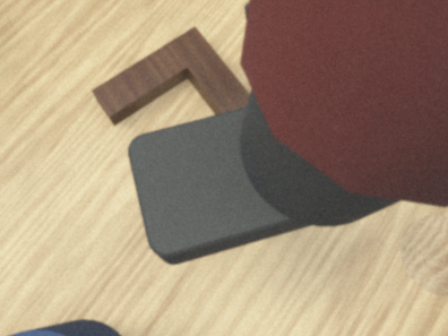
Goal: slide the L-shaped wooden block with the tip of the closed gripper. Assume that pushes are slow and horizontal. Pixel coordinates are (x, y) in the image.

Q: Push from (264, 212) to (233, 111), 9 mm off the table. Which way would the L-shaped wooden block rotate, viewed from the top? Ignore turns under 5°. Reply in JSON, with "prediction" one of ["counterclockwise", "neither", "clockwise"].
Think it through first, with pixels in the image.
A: In the image, it goes mostly up.
The center of mass is at (189, 88).
The push's line passes right of the center of mass.
Pushing up, right of the center of mass, turns it counterclockwise.
Answer: {"prediction": "counterclockwise"}
